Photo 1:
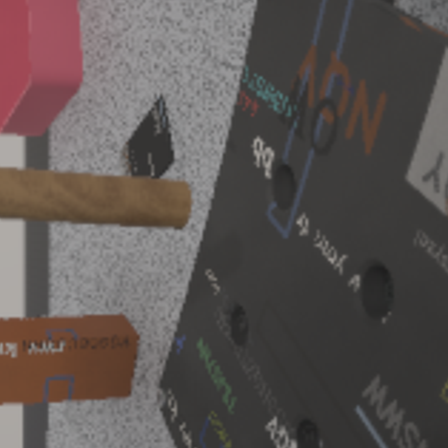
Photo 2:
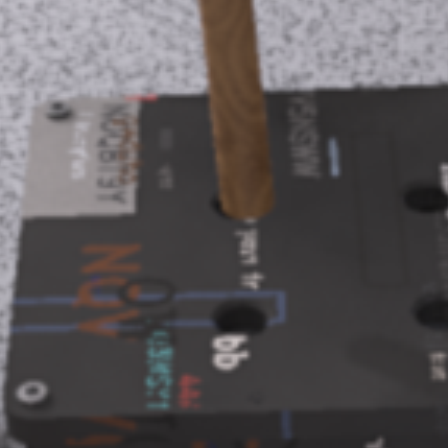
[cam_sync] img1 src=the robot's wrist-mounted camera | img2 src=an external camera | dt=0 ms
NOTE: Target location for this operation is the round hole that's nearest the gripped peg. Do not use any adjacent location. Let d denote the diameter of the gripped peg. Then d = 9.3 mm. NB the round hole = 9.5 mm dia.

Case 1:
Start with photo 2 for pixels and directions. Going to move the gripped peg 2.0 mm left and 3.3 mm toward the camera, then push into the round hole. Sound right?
No. Tilt the gripped peg's back end 3.1° right, pivoting on its tip. Then make that move, and slide it straight in.
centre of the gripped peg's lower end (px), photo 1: (181, 204)
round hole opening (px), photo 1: (280, 187)
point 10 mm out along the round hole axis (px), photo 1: (237, 187)
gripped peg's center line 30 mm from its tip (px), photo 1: (26, 194)
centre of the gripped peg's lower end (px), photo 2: (248, 203)
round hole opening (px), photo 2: (242, 317)
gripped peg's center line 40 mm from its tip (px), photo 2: (227, 14)
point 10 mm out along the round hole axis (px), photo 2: (240, 273)
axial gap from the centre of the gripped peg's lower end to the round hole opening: 23.0 mm
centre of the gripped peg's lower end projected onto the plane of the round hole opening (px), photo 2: (252, 306)
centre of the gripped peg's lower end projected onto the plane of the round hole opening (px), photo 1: (284, 203)
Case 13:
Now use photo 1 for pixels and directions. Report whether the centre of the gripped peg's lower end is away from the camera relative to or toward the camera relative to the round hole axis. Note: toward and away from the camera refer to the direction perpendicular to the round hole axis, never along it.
toward
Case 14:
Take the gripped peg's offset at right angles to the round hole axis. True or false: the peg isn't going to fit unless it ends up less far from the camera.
False
